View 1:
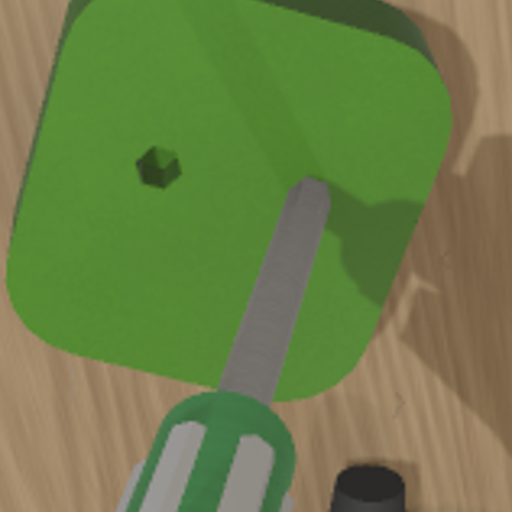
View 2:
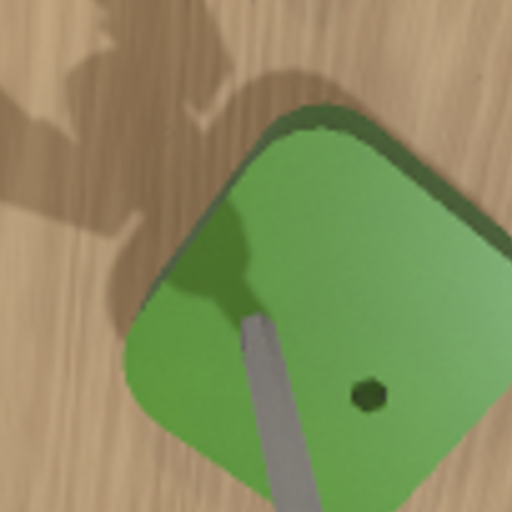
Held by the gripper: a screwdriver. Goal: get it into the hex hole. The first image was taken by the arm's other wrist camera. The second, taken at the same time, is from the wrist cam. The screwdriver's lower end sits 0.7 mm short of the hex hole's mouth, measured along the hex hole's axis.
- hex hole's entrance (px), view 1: (158, 168)
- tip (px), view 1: (310, 196)
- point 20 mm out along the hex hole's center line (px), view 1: (160, 236)
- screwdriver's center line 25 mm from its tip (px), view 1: (283, 276)
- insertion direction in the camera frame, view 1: [-0.01, -0.53, 0.85]
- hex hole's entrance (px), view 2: (369, 395)
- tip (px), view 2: (256, 329)
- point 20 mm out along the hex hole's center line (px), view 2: (367, 452)
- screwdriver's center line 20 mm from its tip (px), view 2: (272, 395)
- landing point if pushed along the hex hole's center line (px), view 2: (257, 327)
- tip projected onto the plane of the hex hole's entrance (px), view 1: (310, 193)
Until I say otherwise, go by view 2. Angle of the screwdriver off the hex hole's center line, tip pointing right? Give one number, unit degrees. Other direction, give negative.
-11
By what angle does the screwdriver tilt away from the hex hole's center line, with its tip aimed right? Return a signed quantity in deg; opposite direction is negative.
-11
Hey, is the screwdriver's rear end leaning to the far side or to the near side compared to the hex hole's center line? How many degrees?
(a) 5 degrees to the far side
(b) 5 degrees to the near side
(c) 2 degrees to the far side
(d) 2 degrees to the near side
a
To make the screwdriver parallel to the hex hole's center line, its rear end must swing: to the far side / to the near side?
near side
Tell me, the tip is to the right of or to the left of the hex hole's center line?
left
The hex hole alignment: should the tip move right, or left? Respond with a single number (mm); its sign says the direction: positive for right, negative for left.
18
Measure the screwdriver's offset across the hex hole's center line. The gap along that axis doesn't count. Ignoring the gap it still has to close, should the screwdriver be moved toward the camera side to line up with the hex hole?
No
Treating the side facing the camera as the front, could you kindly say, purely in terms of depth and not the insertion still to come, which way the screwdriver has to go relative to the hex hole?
Toward the back
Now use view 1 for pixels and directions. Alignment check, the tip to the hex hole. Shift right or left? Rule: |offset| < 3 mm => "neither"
left
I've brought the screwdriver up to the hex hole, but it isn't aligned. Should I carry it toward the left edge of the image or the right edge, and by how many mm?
The left edge, 19 mm
